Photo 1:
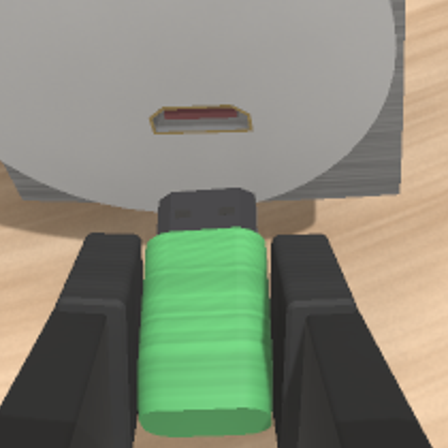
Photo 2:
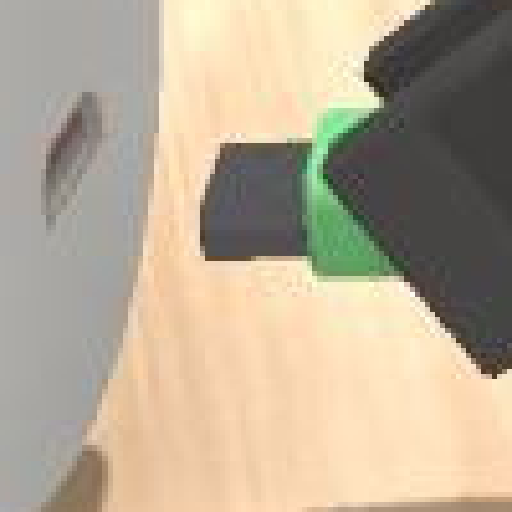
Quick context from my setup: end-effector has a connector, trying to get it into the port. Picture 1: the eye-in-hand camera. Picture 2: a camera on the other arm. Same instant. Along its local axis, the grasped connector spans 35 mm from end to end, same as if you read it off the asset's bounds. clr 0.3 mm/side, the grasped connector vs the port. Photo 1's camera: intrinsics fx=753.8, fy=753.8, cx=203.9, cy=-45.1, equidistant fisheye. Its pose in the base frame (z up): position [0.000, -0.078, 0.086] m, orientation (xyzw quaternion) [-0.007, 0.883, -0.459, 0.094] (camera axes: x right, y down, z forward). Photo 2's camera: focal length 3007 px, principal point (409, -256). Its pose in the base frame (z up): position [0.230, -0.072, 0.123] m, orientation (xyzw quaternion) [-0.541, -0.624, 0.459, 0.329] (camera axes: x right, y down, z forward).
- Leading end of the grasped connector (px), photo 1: (206, 198)
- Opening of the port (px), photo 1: (199, 119)
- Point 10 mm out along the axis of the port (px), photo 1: (192, 171)
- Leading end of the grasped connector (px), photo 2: (213, 195)
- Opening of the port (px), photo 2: (71, 150)
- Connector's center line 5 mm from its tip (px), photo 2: (272, 193)
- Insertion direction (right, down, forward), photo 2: [-0.98, 0.01, 0.22]
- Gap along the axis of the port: 0.0113 m
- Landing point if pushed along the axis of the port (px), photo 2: (84, 191)
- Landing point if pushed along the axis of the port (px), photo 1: (213, 139)

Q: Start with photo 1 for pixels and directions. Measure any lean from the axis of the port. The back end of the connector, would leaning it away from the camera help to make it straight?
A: Yes

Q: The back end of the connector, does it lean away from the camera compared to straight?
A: No

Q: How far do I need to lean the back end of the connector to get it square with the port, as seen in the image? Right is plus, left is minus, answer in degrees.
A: -5°

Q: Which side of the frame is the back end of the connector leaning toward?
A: Right

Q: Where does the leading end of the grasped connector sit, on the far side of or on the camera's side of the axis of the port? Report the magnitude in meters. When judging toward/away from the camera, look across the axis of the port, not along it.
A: Far side, 0.0043 m

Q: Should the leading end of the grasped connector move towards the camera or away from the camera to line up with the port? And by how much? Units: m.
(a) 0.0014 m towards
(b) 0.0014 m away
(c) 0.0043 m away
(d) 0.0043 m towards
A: d

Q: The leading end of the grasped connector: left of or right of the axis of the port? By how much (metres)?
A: Right, 0.0026 m

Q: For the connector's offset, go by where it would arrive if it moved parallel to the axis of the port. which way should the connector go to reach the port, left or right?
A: left

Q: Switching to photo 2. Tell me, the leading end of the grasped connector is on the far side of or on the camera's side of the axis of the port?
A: Far side
